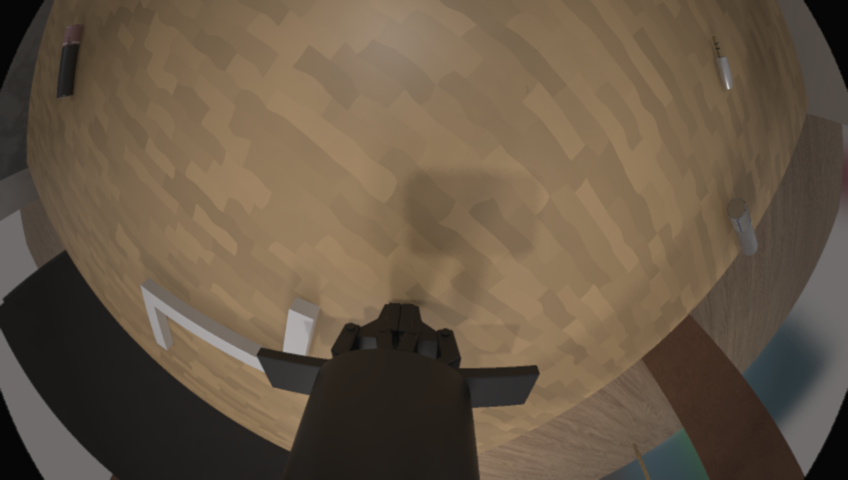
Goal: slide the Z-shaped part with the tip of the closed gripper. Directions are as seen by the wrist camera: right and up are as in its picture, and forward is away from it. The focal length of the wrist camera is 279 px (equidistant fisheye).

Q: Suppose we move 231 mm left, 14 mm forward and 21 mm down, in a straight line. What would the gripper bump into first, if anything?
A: The Z-shaped part

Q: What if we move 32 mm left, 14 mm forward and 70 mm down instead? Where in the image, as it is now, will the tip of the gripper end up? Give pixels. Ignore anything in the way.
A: (358, 406)

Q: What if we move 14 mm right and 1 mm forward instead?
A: (427, 318)
